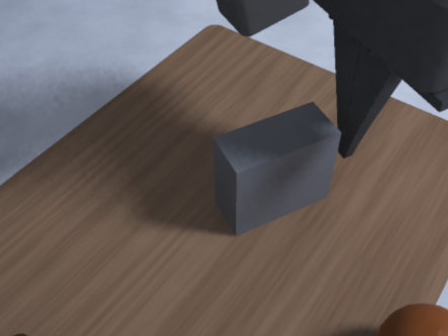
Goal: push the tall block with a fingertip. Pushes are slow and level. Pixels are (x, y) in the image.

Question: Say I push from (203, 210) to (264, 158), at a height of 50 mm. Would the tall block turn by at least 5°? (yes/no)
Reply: no
